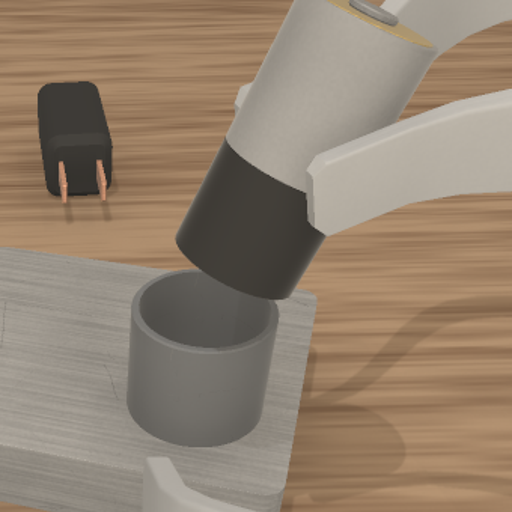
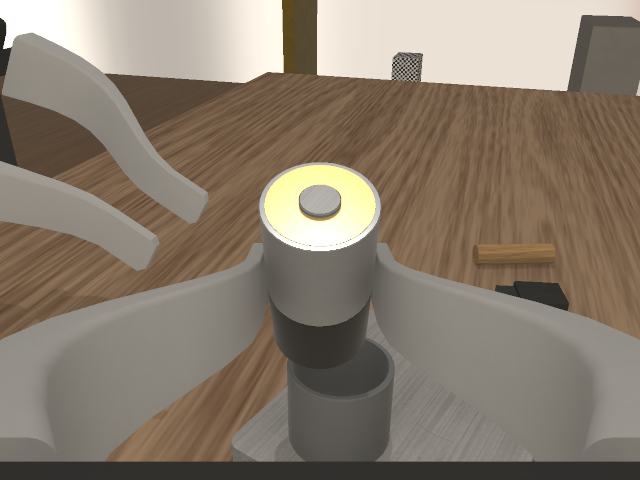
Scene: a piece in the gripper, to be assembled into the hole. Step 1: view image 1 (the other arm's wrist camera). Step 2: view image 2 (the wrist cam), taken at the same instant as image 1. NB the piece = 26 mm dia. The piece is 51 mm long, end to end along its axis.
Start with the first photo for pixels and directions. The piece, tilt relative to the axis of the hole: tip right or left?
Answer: Left
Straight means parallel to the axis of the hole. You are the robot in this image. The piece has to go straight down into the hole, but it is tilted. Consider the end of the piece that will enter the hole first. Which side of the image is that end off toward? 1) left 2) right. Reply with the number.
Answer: 1
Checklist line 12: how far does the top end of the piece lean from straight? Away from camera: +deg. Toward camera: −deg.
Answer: 11.6°
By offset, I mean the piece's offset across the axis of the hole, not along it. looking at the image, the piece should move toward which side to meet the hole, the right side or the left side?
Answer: the left side
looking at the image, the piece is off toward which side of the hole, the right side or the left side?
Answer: the right side
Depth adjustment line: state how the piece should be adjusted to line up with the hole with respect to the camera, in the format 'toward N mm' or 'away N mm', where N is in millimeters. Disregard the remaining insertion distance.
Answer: away 4.4 mm
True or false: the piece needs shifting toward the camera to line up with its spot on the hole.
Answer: False
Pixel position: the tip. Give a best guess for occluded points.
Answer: (233, 264)
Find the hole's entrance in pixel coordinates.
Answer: (204, 307)
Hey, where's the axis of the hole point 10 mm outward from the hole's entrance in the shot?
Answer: (209, 267)
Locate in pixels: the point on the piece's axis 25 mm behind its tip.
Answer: (297, 149)
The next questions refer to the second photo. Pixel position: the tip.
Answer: (319, 327)
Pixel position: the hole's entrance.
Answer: (340, 363)
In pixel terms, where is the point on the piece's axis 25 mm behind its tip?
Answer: (319, 273)
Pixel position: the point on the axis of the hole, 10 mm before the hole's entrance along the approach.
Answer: (341, 335)
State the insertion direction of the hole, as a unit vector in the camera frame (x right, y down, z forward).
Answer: [-0.01, 0.89, 0.45]
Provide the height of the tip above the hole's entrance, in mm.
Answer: 14.0
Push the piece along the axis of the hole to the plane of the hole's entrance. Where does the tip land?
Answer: (319, 367)
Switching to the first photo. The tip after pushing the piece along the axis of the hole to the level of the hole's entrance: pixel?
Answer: (225, 322)
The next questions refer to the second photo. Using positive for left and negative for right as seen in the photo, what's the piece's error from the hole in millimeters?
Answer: +6.1 mm
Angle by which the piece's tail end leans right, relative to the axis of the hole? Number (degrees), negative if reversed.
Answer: +0.3
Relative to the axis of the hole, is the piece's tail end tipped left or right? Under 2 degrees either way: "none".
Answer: none
